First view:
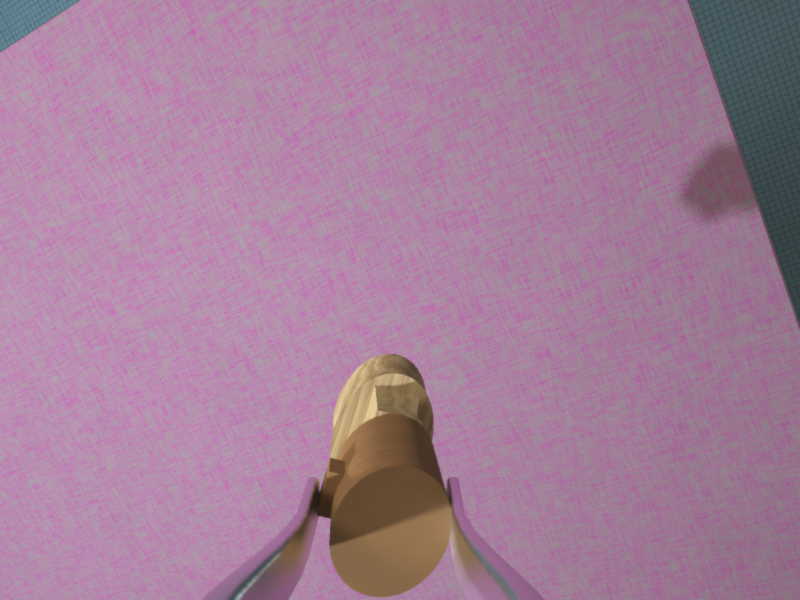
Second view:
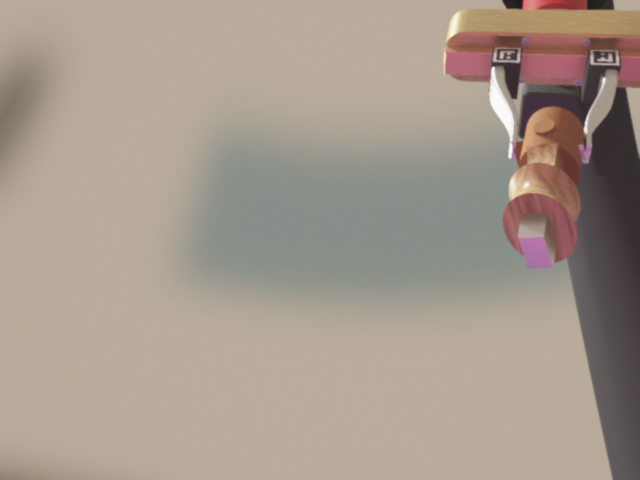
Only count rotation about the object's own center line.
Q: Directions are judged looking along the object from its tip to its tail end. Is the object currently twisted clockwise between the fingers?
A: no
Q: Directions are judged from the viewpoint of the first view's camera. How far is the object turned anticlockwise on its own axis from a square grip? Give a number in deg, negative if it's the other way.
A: -17
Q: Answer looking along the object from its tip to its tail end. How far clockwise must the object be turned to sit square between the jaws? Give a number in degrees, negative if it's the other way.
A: 17
